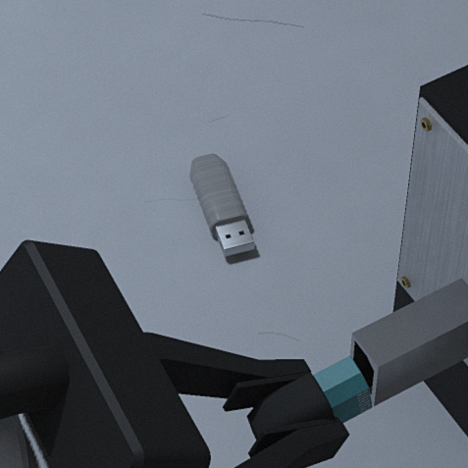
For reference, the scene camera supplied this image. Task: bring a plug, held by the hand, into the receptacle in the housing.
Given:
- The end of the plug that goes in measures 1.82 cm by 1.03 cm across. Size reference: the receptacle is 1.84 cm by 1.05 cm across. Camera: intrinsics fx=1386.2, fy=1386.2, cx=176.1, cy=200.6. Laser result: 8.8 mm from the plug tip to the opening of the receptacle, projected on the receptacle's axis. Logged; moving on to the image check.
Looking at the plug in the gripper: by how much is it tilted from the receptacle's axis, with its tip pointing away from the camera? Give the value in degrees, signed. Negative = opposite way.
-11

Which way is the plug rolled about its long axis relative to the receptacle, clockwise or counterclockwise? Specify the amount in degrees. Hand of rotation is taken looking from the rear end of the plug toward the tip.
1° clockwise

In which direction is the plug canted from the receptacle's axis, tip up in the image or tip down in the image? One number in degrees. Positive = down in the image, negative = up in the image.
-1

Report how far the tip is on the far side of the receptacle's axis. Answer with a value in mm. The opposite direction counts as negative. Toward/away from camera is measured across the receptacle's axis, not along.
-19

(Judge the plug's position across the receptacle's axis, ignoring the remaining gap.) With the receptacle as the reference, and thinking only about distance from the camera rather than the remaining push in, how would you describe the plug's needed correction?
Further from the camera

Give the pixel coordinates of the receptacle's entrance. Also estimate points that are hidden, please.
(363, 370)

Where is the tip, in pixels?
(362, 383)

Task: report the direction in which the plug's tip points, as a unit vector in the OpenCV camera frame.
[0.89, -0.45, 0.09]

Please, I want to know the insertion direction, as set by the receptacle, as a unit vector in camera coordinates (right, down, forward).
[0.88, -0.40, 0.27]

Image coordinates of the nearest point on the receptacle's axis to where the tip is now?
(338, 382)

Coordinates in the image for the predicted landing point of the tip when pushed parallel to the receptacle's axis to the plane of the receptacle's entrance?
(388, 370)
